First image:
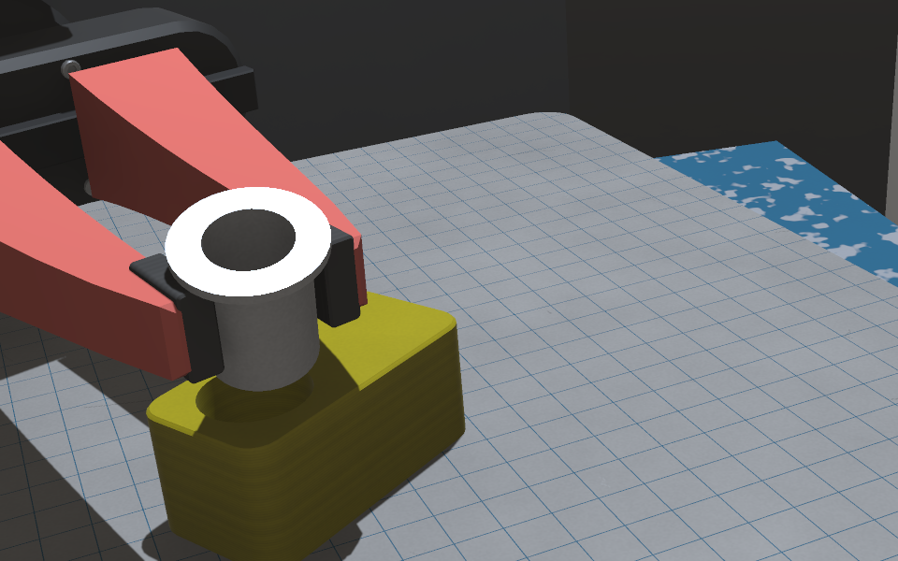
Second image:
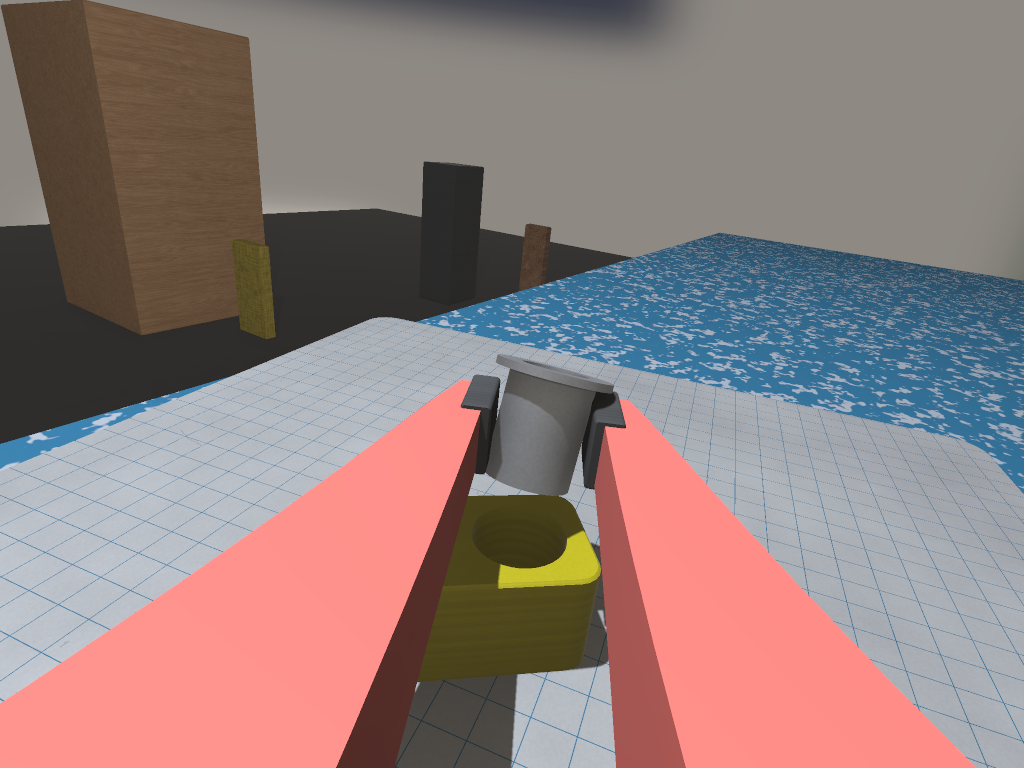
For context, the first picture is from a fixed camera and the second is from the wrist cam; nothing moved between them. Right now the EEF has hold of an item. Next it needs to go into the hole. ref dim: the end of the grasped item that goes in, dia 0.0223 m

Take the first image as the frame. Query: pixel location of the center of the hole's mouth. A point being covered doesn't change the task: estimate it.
x=254, y=391
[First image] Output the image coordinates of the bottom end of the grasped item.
x=263, y=349
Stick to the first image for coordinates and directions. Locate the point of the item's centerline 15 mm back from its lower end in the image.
x=256, y=294
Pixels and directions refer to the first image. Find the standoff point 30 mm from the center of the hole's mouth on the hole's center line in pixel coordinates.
x=233, y=258
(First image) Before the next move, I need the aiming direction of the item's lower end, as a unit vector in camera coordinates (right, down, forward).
[-0.01, 0.73, 0.69]
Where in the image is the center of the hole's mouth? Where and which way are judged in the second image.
x=519, y=535
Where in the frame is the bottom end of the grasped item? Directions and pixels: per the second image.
x=526, y=479
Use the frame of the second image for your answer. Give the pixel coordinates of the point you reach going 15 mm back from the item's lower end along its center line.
x=541, y=423
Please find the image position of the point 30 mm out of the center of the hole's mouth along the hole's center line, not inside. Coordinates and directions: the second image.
x=532, y=430
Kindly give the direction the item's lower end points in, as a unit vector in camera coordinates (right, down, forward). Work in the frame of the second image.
[-0.25, 0.96, 0.10]
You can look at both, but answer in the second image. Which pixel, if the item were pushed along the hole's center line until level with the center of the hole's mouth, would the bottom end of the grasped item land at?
x=521, y=518
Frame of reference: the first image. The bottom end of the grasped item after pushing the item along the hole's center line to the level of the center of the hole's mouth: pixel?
x=271, y=403
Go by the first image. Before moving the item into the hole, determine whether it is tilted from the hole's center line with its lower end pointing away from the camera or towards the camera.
away
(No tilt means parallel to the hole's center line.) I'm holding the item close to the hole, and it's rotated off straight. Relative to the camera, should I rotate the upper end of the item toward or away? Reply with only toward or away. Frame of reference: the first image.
away
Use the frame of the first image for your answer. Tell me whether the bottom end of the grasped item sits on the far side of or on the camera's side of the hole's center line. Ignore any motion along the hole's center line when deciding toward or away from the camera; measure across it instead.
camera's side
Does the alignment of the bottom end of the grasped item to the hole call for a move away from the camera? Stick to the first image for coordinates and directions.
yes
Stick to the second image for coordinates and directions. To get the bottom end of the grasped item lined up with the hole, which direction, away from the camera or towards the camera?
towards
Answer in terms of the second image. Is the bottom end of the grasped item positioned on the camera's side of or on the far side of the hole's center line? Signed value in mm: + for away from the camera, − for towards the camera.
7
